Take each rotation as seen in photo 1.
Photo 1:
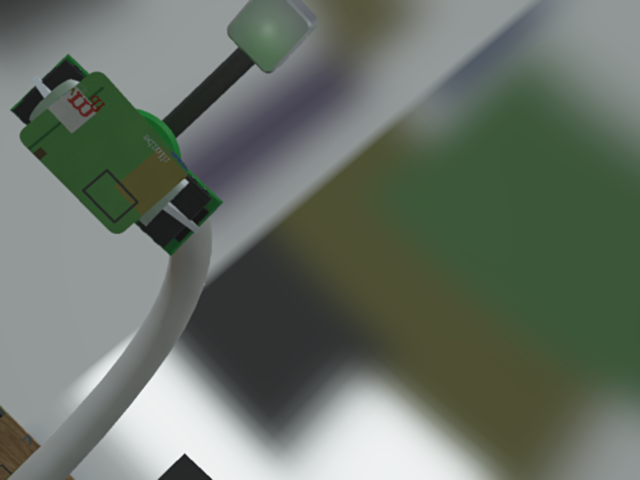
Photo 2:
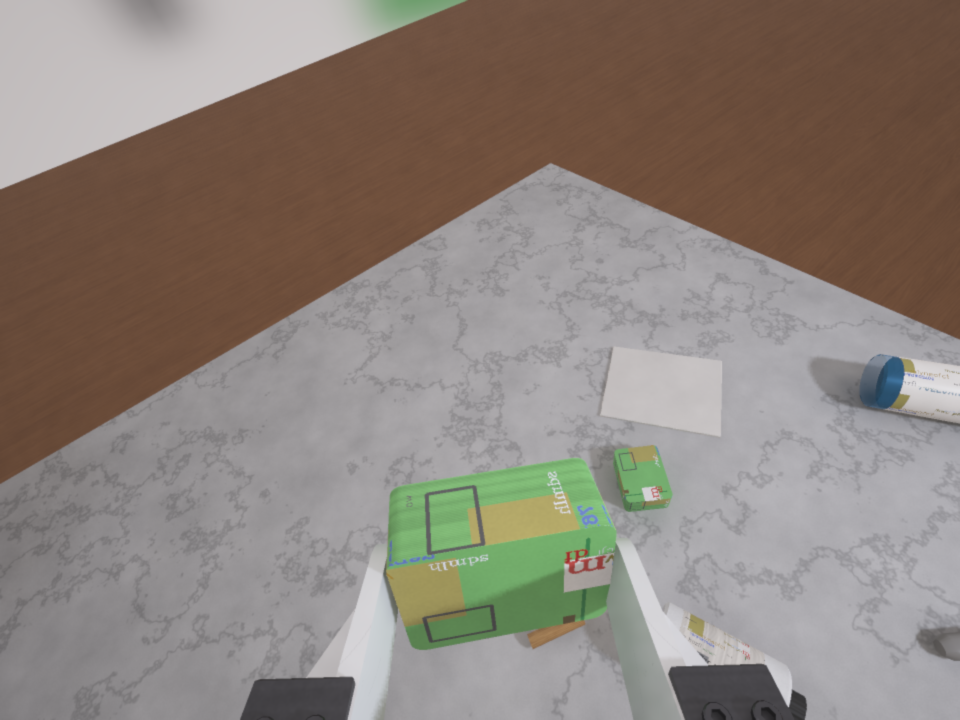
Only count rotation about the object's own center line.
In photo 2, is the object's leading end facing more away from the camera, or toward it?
away
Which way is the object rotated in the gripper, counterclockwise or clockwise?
clockwise
